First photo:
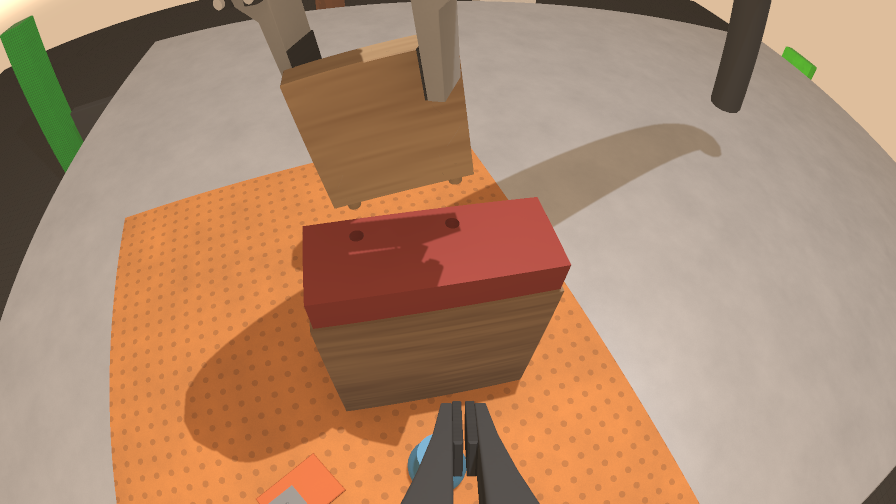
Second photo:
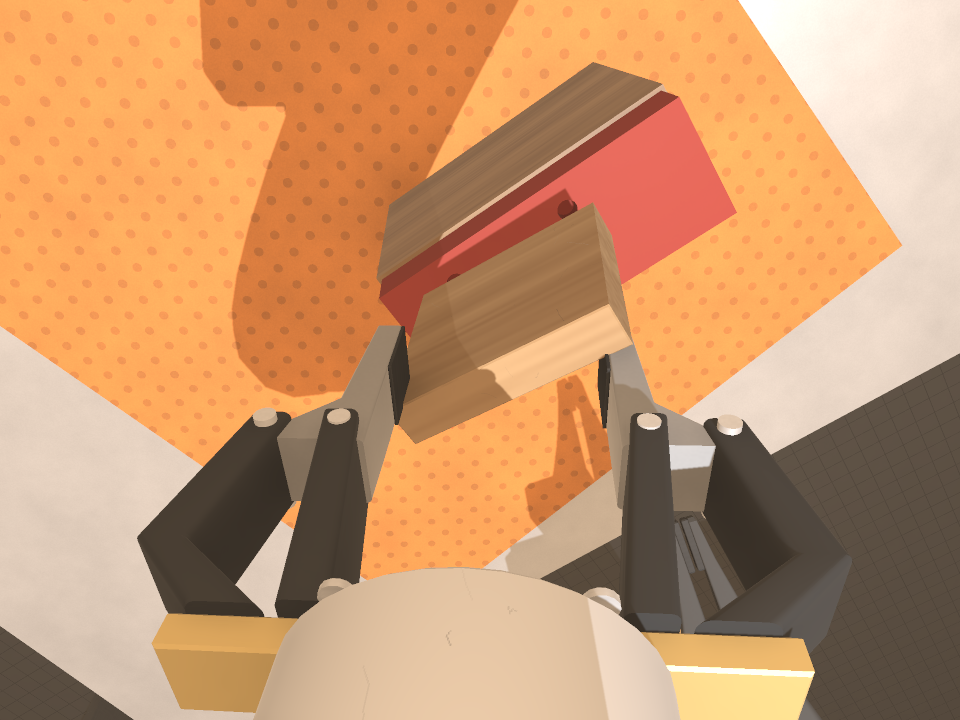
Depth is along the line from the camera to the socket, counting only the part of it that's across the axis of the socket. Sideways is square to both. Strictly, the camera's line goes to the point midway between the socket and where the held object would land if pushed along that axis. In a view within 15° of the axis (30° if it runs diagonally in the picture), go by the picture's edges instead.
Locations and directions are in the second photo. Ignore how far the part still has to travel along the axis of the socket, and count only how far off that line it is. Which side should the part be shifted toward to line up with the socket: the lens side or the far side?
the far side
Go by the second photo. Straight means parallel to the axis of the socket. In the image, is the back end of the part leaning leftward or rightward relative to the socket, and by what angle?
Leftward, 10.3°
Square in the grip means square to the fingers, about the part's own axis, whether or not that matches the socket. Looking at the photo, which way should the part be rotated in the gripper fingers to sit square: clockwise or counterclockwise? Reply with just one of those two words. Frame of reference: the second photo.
clockwise
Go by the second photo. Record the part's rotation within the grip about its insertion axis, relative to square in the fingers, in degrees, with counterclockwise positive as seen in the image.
+30.4°
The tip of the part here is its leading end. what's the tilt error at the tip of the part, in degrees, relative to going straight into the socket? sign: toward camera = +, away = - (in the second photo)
+3.3°
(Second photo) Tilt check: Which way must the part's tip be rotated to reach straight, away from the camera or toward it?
The tip must be rotated 3.3° away from the camera.
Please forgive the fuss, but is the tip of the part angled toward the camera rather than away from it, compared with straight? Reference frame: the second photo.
Yes
